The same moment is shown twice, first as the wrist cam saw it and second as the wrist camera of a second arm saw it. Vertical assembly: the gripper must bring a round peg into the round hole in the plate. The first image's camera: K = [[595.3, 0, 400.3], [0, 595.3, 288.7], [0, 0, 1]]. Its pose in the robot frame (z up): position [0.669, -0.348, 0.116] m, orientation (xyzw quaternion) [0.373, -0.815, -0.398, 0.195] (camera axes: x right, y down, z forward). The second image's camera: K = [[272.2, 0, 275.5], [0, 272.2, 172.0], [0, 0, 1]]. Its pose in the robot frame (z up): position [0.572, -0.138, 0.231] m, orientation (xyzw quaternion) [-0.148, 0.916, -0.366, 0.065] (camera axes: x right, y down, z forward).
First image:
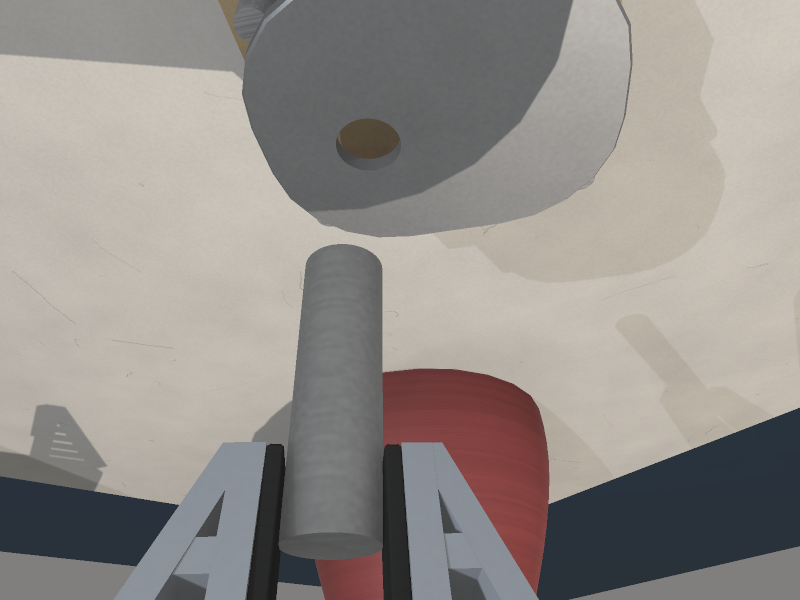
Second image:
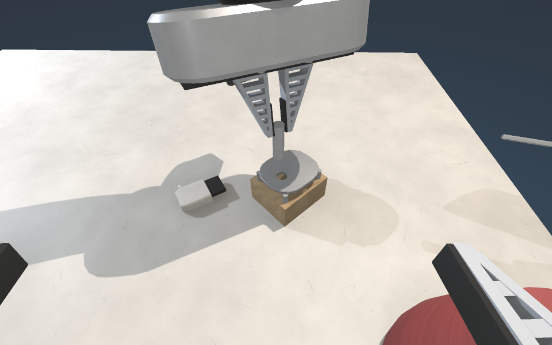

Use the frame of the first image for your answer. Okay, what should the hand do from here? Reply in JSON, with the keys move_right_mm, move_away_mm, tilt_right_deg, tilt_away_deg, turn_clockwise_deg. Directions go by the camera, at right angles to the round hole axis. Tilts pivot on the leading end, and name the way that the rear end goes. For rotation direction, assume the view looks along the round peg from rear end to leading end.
{"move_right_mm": 2.9, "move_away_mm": 1.4, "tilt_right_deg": 0, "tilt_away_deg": 0, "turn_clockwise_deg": 0}
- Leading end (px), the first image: [344, 269]
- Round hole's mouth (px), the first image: [368, 145]
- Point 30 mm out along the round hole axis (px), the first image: [365, 299]
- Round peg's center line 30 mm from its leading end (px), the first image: [332, 507]
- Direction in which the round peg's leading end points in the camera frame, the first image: [-0.02, -0.79, 0.61]
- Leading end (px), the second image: [278, 155]
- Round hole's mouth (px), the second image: [281, 176]
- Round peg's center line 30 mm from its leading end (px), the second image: [278, 128]
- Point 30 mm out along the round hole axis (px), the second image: [282, 152]
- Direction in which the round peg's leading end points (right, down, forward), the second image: [0.01, 0.69, 0.72]
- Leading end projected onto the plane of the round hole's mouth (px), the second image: [278, 176]
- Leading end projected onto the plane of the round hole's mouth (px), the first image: [350, 137]
